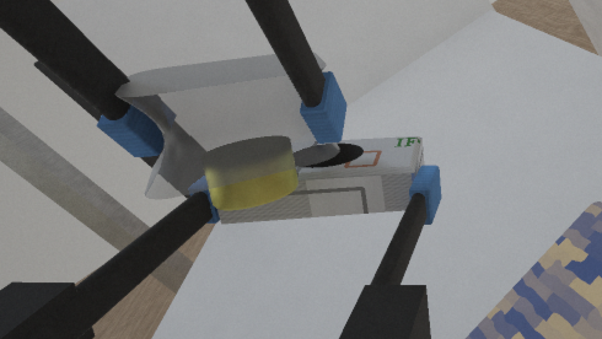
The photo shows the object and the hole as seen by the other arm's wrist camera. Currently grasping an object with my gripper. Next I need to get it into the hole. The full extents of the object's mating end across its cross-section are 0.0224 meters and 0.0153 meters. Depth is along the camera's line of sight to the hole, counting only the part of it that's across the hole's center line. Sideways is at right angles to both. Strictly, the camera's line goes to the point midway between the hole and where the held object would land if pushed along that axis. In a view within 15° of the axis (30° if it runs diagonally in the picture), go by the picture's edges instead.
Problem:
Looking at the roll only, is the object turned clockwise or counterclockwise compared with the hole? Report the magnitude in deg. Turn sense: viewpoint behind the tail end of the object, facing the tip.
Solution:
Counterclockwise, 25 degrees
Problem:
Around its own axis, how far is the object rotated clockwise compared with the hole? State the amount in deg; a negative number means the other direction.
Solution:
-25
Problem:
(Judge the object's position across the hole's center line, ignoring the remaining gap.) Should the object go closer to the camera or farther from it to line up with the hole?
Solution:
Farther
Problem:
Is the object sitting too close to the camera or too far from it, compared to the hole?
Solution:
Too close
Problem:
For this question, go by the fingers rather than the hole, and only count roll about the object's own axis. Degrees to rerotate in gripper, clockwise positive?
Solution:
+25°
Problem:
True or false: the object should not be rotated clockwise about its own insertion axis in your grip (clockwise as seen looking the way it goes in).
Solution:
False
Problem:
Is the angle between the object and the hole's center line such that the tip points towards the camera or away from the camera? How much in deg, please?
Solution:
Towards, 4 degrees
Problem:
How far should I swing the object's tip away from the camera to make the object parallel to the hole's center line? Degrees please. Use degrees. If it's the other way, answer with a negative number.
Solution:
4
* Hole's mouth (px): (326, 154)
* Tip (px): (257, 195)
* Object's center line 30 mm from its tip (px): (237, 100)
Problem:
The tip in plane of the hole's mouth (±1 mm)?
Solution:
Yes
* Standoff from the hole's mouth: 0.6 mm
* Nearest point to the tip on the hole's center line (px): (326, 153)
